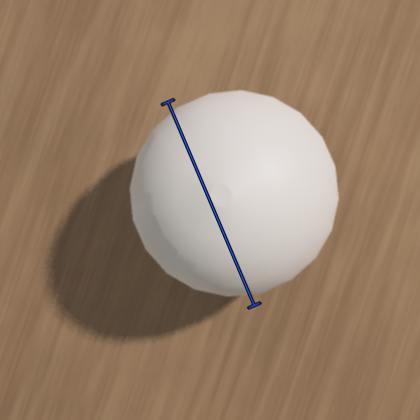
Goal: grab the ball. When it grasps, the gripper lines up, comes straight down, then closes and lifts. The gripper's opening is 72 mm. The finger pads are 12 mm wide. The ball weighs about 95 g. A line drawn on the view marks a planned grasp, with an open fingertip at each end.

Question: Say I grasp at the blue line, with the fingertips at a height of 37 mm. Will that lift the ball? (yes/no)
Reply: yes
